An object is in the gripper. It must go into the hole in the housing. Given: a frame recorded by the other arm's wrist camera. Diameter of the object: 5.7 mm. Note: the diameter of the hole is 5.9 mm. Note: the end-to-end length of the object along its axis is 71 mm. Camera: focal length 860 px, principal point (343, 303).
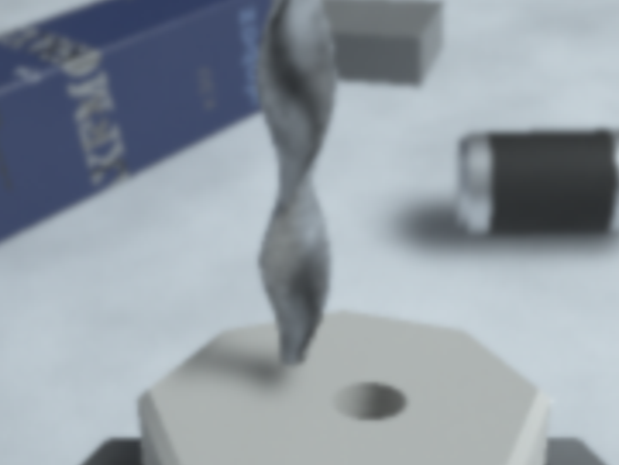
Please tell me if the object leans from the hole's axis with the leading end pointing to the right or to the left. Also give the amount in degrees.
Left, 2°
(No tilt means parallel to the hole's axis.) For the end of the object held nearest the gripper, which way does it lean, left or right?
right
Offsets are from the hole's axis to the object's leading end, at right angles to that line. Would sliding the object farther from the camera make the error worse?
Yes
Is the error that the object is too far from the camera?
Yes
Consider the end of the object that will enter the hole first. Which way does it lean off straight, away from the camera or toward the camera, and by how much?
Away from the camera, 3°
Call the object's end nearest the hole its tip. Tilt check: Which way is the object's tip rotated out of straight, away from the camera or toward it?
The tip is rotated 3° away from the camera.
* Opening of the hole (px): (369, 400)
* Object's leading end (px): (294, 348)
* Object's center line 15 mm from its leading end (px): (295, 170)
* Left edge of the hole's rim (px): (331, 401)
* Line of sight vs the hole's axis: 60°
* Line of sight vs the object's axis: 60°
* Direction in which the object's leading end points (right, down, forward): [-0.03, 0.89, 0.45]
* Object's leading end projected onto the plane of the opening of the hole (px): (295, 377)
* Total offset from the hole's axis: 7.1 mm
